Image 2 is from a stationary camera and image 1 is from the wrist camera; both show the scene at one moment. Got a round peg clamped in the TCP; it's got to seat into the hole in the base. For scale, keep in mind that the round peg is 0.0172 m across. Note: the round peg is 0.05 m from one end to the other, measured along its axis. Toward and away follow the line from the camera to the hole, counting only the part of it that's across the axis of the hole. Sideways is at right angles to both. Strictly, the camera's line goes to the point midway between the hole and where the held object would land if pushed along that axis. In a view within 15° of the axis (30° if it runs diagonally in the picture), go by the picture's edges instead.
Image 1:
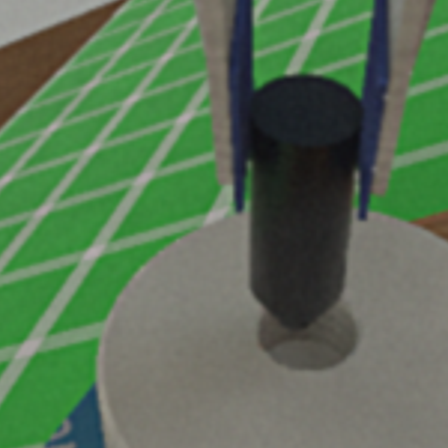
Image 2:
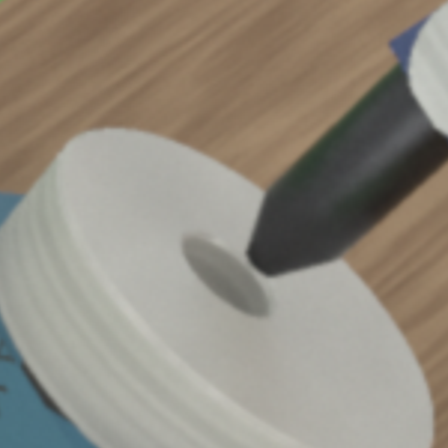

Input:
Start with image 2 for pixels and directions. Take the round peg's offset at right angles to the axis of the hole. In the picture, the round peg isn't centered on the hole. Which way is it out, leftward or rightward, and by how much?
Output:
Rightward, 3 mm
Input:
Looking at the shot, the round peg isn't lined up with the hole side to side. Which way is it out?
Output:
Right
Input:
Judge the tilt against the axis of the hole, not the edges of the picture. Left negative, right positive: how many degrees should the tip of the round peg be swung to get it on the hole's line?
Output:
3°
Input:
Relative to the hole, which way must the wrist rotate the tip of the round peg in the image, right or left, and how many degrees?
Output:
Right, 3 degrees
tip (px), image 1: (295, 316)
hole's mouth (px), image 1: (308, 328)
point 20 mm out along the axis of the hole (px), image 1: (315, 255)
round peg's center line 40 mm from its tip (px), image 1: (304, 157)
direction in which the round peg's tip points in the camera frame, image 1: [-0.11, 0.69, 0.72]
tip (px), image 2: (260, 263)
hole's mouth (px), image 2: (228, 273)
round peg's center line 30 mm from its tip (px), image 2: (392, 140)
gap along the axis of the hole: 6 mm
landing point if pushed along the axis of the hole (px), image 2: (235, 288)
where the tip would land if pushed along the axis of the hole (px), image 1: (293, 338)
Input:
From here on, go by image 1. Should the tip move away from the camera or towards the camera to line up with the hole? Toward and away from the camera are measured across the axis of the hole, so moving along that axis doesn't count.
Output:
away
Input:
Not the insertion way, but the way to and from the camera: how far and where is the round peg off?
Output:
3 mm too close to the camera
